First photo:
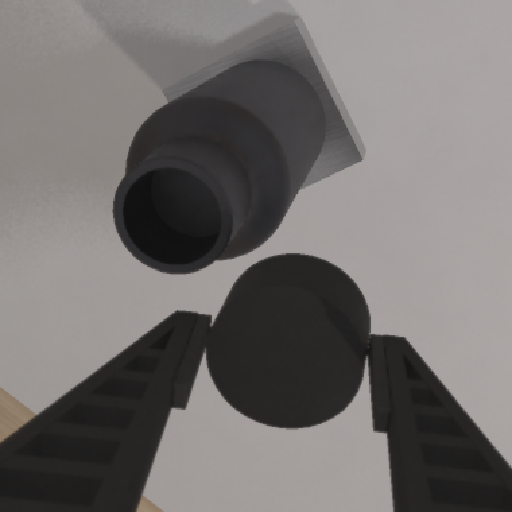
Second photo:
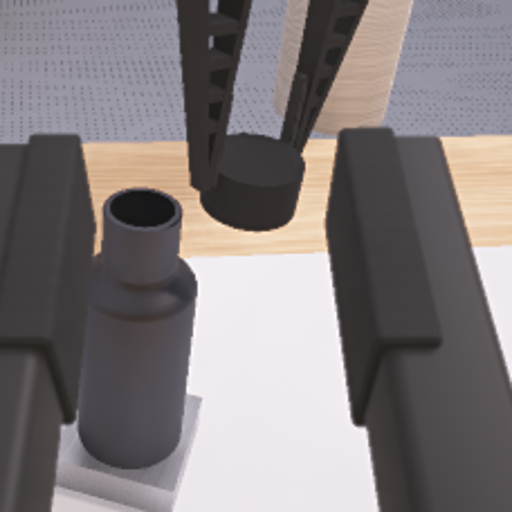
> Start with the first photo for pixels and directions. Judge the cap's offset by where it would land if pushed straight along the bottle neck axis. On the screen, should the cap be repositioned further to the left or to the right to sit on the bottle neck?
It should be repositioned further to the left.
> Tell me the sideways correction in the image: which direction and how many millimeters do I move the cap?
Left, 23.5 mm
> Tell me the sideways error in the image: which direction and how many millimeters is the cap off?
Right, 23.5 mm
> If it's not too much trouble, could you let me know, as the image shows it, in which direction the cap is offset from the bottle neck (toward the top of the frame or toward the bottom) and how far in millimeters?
Toward the bottom of the frame, 19.5 mm
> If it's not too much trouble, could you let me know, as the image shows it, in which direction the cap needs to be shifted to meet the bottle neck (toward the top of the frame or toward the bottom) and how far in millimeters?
Toward the top of the frame, 19.5 mm
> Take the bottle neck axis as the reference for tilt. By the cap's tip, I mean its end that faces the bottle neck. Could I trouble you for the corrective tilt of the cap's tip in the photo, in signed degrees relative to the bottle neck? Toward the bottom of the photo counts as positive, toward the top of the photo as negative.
+2°
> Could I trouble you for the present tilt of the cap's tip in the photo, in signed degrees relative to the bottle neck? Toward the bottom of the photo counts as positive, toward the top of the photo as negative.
-2°
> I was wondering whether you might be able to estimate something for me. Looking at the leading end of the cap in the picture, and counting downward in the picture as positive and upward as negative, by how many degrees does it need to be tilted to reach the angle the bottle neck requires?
+2°
